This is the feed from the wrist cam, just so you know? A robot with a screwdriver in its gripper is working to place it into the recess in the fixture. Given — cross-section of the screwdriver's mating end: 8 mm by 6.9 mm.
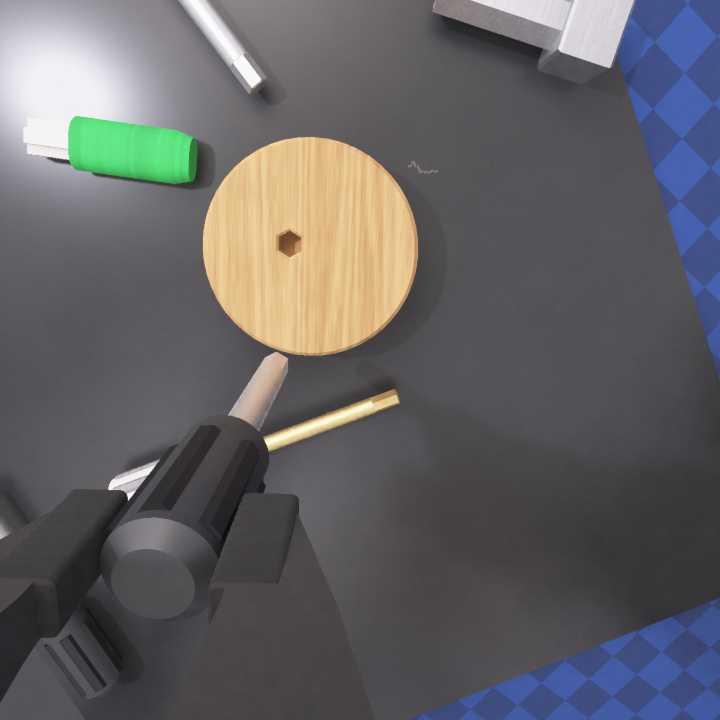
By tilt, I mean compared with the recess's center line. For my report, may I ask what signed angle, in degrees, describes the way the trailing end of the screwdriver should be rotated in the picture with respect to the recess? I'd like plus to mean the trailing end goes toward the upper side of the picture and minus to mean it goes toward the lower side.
+4°
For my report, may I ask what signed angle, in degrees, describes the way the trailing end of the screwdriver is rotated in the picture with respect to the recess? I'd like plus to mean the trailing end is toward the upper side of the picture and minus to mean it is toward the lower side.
-4°
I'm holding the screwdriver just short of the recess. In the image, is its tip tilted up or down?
Up
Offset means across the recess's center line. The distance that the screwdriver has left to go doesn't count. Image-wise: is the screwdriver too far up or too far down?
Too far down
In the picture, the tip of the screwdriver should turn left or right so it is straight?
left
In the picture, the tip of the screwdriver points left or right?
right
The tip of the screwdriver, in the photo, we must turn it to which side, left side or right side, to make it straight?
left
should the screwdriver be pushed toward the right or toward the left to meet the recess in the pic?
toward the right
